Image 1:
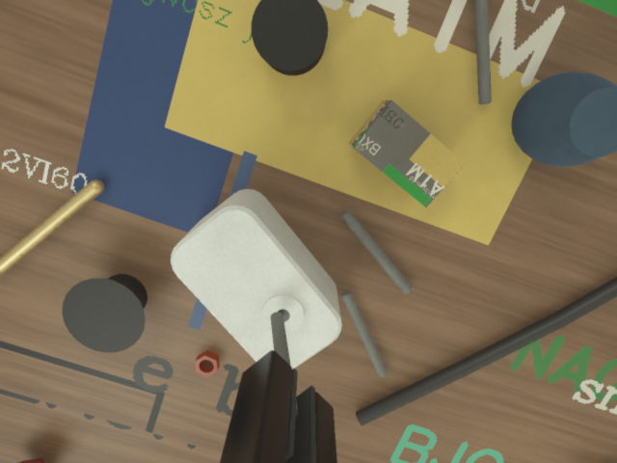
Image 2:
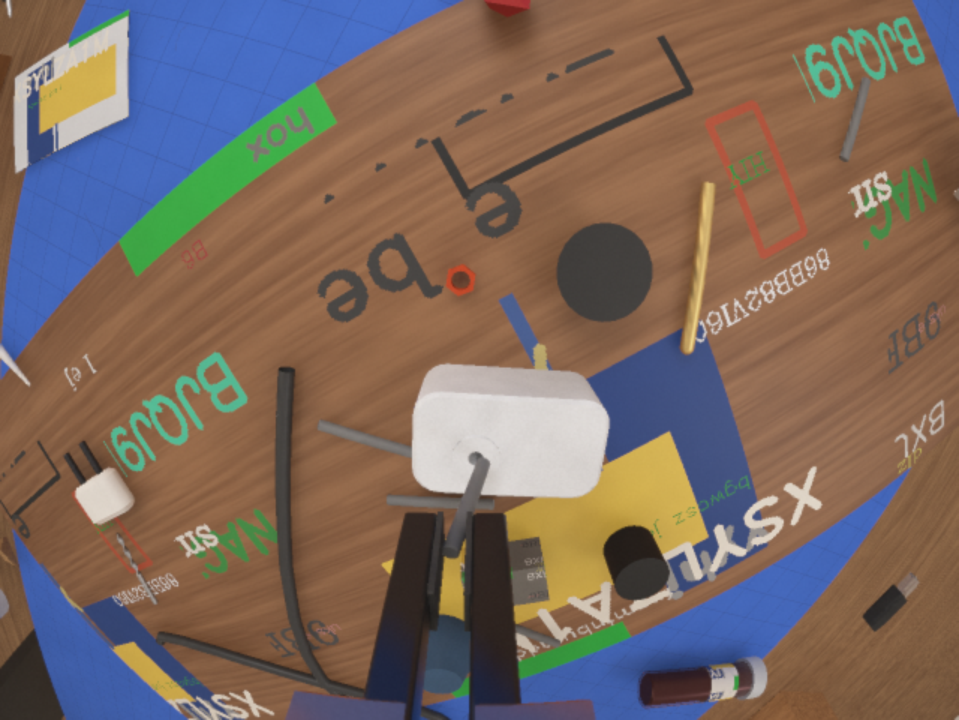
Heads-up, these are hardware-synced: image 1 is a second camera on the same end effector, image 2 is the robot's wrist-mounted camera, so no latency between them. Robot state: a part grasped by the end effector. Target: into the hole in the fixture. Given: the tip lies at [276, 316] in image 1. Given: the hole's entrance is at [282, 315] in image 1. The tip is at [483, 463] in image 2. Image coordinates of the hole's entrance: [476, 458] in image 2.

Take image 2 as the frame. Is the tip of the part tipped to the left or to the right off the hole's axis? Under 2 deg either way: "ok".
Right
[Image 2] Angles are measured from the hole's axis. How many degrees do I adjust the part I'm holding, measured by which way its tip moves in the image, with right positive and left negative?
-11°
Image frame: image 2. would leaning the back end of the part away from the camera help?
no
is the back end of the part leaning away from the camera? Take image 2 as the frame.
yes
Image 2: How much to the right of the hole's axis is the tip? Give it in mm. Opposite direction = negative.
2
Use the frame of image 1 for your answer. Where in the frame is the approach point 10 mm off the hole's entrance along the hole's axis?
[281, 329]
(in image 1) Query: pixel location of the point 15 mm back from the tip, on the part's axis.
[280, 343]
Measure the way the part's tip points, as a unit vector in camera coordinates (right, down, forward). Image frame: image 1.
[-0.15, -0.39, 0.91]
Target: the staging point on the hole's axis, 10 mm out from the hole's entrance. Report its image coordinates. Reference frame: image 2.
[475, 473]
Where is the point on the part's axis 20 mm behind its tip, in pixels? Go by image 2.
[470, 497]
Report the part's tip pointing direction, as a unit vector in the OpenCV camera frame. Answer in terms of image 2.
[0.19, -0.31, 0.93]
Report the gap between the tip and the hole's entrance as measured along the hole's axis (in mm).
4
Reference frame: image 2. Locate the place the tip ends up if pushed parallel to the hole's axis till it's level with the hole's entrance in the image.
[483, 457]
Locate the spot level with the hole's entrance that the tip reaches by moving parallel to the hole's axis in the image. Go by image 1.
[277, 311]
